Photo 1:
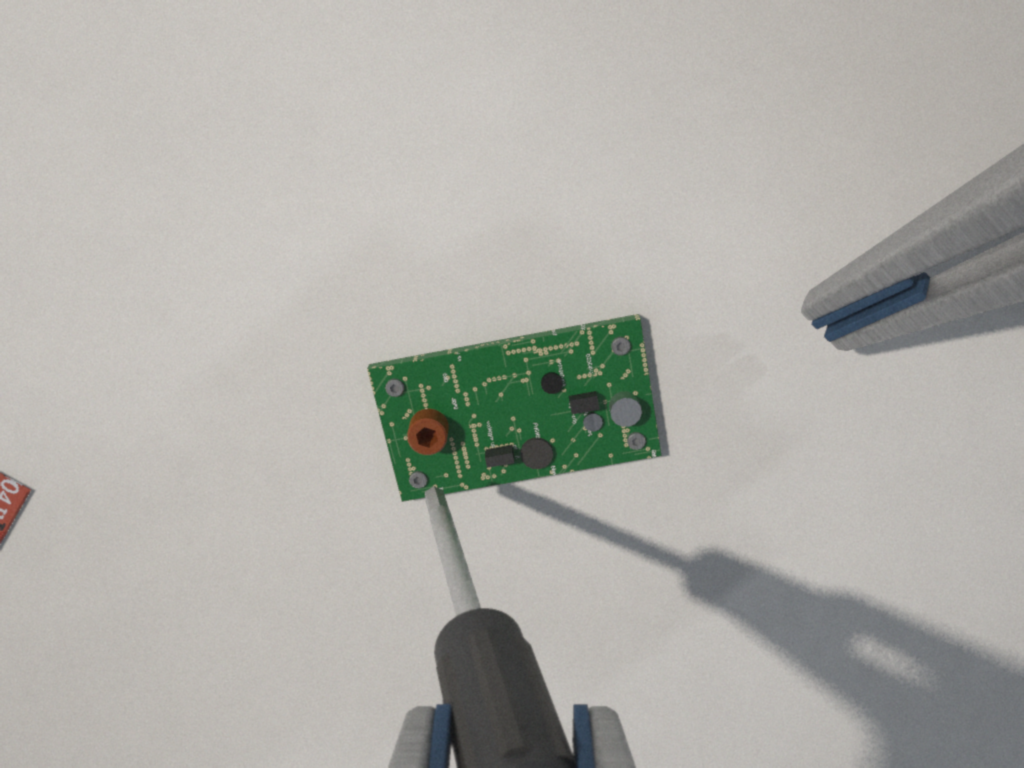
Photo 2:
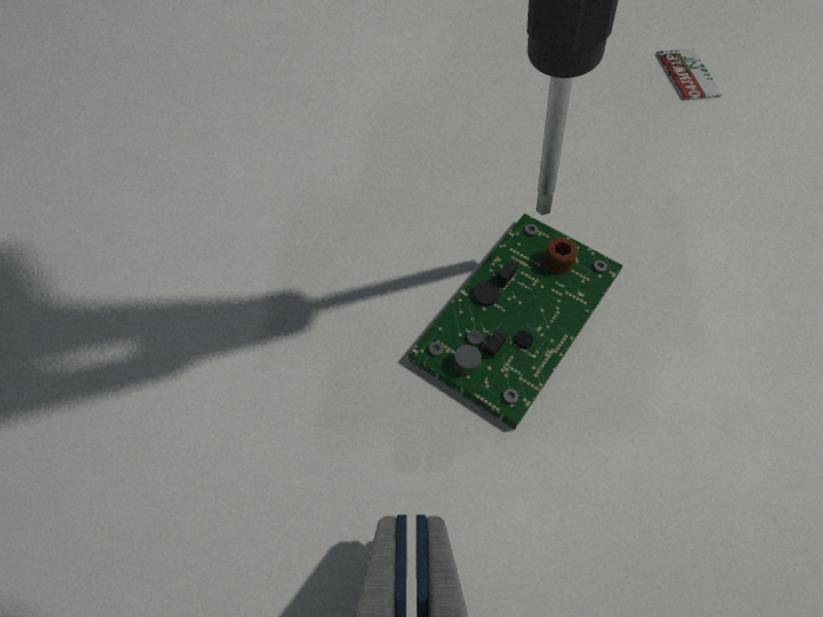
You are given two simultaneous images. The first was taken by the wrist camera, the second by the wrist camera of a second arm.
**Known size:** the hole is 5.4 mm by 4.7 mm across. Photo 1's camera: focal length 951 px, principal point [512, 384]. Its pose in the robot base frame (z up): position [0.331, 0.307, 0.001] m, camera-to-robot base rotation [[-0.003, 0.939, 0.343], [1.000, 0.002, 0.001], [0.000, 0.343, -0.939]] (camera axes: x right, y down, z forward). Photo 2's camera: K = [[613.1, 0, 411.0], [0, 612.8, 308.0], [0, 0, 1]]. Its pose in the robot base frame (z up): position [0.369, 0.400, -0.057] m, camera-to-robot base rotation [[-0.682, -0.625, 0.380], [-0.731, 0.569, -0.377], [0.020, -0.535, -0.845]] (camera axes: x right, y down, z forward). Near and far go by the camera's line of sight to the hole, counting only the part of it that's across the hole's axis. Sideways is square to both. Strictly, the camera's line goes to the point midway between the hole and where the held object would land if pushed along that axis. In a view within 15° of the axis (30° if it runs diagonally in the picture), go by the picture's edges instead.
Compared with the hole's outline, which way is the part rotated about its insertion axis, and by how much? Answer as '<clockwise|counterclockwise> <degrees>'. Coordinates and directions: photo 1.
clockwise 11
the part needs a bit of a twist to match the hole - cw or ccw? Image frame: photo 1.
ccw
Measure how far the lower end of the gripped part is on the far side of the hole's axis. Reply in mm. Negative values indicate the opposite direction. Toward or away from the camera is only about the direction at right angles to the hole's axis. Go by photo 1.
+8.1
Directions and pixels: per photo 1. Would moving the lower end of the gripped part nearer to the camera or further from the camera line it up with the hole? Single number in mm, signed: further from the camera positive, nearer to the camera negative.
-8.1
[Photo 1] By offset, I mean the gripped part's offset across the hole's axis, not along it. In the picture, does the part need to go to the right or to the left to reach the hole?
It needs to go to the left.
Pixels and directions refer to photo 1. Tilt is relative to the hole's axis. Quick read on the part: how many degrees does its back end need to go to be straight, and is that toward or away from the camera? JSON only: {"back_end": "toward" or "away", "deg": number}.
{"back_end": "away", "deg": 3}
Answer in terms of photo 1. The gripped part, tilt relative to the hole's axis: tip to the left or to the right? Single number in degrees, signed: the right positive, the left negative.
-11
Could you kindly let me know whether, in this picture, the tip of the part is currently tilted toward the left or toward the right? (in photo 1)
The tip is tilted toward the left.
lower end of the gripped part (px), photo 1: [434, 495]
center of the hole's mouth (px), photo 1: [426, 437]
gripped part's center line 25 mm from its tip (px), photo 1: [450, 549]
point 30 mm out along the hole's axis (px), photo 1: [414, 496]
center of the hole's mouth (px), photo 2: [562, 248]
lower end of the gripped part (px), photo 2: [543, 209]
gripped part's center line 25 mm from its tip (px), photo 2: [551, 154]
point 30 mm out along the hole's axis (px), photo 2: [589, 176]
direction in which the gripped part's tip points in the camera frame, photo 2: [0.12, 0.40, 0.91]
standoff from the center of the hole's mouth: 12.1 mm
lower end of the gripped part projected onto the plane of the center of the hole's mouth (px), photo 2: [535, 236]
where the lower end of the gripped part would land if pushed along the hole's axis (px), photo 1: [438, 471]
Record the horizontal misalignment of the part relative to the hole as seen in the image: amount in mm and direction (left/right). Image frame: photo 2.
8.9 mm left
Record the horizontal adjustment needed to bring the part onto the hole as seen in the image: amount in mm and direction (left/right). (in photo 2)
8.9 mm right
